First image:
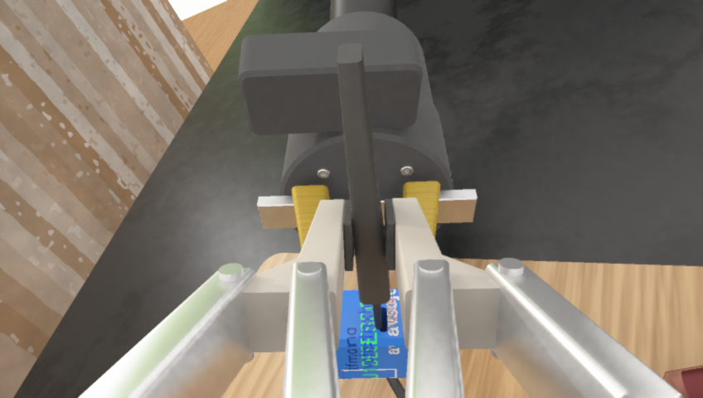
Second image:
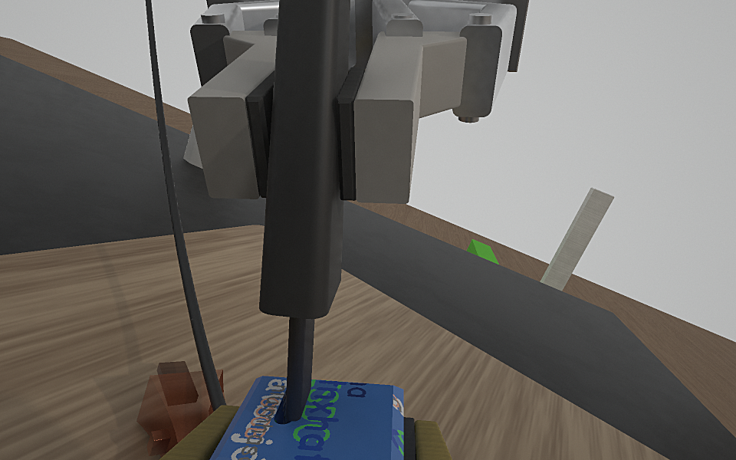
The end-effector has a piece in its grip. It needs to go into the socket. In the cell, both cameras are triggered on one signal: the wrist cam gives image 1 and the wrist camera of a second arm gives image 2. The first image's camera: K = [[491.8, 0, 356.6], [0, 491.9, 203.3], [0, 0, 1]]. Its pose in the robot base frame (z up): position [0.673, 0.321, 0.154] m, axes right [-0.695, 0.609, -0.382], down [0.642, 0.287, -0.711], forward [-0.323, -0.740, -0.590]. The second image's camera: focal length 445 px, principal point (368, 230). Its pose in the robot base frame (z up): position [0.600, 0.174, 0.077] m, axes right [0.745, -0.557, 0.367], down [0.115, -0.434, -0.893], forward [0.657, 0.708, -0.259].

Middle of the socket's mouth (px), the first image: (383, 319)
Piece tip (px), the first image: (378, 317)
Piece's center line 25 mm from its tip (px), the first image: (372, 266)
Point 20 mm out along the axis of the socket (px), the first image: (382, 278)
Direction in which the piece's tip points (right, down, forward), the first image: [0.09, 0.75, 0.65]
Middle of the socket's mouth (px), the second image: (289, 403)
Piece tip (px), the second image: (298, 402)
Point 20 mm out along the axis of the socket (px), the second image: (288, 282)
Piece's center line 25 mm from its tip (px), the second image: (306, 248)
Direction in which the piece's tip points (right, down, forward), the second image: [-0.08, 0.97, 0.24]
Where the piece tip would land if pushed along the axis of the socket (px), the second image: (298, 405)
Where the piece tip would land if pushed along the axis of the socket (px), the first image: (378, 318)

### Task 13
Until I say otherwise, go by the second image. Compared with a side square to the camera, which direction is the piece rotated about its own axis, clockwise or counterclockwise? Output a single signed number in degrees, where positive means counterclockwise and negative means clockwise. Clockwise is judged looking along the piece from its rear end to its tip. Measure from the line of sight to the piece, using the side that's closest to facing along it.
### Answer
-11.2

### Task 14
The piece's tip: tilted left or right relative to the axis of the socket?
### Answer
Left

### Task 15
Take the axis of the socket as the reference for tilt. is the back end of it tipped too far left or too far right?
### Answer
right

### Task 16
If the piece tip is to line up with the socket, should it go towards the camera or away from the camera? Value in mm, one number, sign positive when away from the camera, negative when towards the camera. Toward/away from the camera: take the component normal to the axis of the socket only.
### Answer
0.6

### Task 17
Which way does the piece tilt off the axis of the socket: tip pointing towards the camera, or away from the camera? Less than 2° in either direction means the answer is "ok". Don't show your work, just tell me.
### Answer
ok

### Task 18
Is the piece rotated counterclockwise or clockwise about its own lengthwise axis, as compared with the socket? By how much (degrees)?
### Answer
0.0°

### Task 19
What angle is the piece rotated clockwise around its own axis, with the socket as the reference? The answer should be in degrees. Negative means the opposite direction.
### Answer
0.0

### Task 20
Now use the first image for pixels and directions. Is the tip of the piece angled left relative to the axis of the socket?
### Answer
No

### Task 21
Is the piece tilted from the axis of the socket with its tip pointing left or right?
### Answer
Right
